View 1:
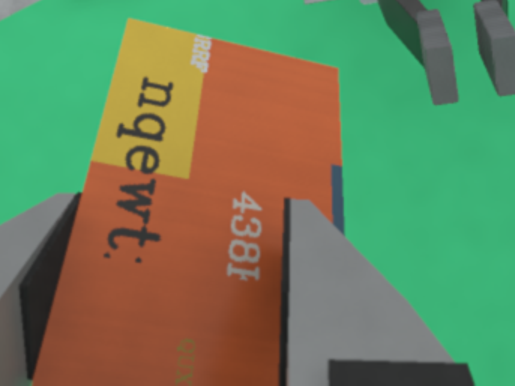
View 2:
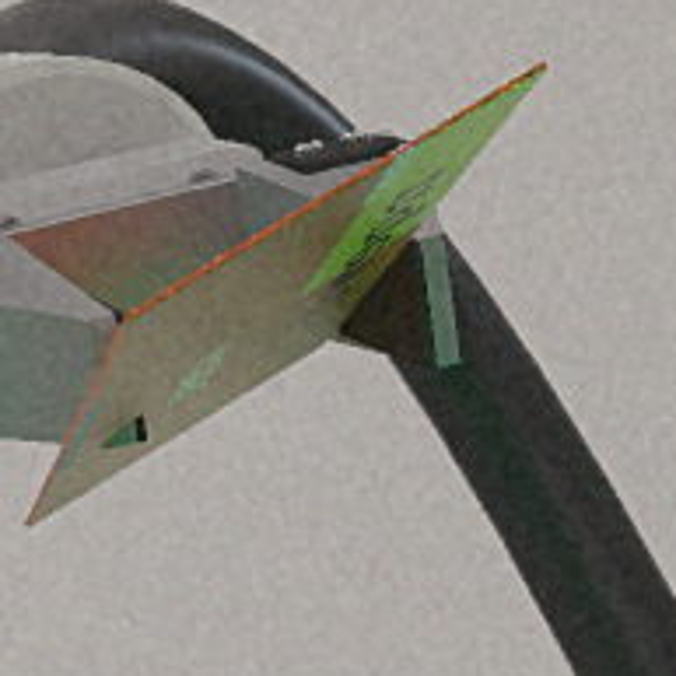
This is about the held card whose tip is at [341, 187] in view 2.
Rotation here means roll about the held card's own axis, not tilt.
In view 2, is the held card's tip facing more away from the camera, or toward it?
Toward
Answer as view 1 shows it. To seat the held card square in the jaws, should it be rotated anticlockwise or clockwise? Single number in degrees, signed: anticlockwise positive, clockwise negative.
18
